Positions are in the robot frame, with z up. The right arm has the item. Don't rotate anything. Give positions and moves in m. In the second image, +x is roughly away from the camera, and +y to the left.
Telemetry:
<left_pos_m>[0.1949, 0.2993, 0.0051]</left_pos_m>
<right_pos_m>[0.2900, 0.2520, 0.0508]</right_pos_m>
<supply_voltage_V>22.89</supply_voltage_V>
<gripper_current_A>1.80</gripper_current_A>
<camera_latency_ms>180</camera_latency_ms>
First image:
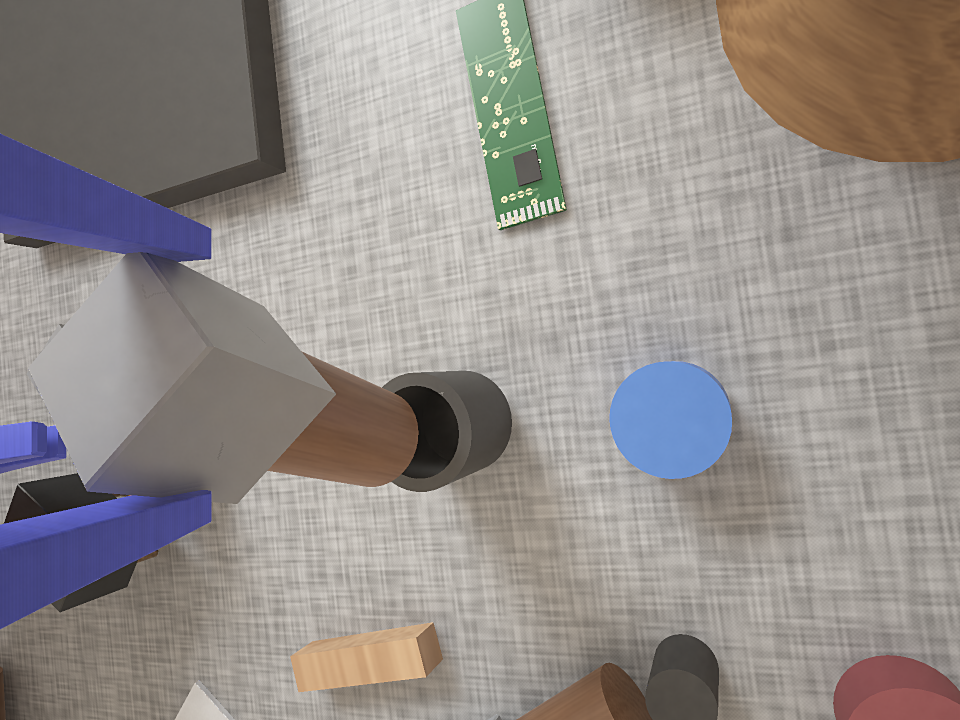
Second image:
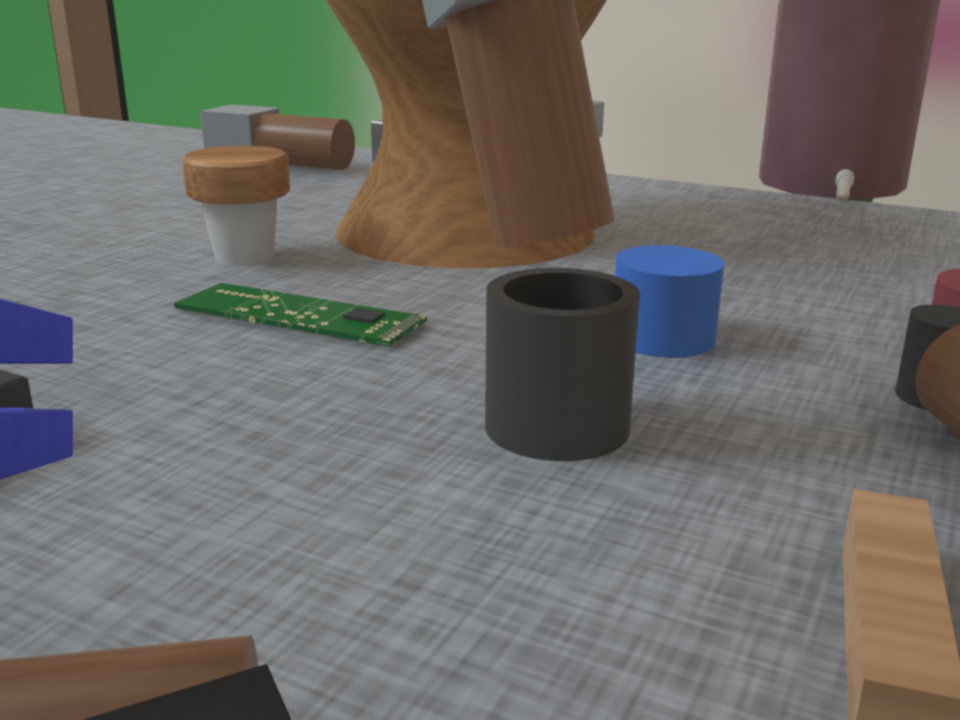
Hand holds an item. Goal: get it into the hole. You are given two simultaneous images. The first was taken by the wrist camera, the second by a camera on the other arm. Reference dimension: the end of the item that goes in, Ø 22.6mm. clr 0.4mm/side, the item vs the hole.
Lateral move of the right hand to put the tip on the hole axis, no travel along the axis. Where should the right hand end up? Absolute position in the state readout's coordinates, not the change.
[0.2934, 0.2496, 0.0508]
